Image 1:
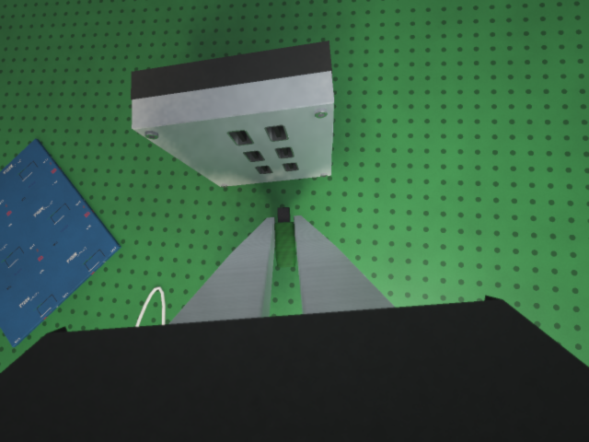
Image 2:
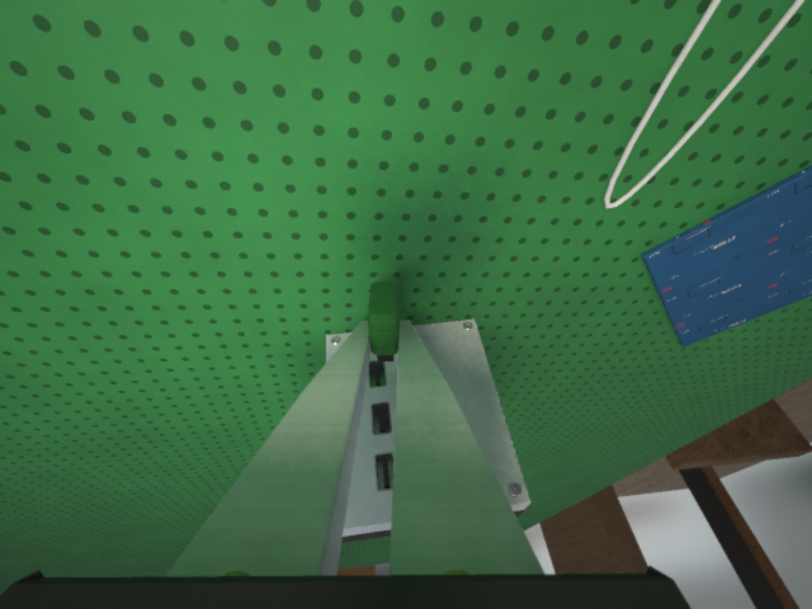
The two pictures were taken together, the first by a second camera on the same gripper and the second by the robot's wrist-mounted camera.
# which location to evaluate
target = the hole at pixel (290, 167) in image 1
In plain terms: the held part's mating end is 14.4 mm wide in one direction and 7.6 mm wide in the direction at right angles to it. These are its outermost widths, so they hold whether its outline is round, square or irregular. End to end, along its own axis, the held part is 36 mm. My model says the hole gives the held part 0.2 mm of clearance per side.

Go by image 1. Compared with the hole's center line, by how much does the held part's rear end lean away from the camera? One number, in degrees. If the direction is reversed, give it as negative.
0.1
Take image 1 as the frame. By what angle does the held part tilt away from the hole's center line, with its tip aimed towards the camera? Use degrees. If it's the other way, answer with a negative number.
0.1
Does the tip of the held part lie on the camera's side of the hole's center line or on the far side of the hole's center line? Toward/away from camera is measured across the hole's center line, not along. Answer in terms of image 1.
Camera's side
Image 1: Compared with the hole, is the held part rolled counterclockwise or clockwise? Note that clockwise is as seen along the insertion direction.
Clockwise
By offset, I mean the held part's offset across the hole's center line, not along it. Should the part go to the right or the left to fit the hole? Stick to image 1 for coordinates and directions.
It should go to the right.
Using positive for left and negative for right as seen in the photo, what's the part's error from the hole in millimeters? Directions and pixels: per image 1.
+6 mm
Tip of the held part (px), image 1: (283, 209)
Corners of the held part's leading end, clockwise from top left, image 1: (277, 207), (289, 206), (289, 211), (278, 211)
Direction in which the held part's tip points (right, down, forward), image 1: [-0.05, -0.99, 0.14]
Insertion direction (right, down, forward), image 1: [-0.07, -0.99, 0.14]
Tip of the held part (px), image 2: (386, 348)
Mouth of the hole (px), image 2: (376, 373)
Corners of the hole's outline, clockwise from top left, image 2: (368, 362), (383, 360), (385, 385), (370, 387)
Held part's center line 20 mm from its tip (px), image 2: (384, 322)
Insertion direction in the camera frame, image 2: [0.01, 0.64, 0.77]
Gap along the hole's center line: 28 mm
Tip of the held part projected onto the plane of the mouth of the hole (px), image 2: (388, 378)
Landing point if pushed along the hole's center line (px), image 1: (280, 166)
